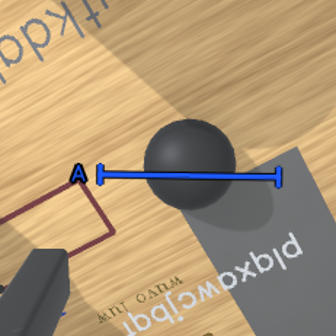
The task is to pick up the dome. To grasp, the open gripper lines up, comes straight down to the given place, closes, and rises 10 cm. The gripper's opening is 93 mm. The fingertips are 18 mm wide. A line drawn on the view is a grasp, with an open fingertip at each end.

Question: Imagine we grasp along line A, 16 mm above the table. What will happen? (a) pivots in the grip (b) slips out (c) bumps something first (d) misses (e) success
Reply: b
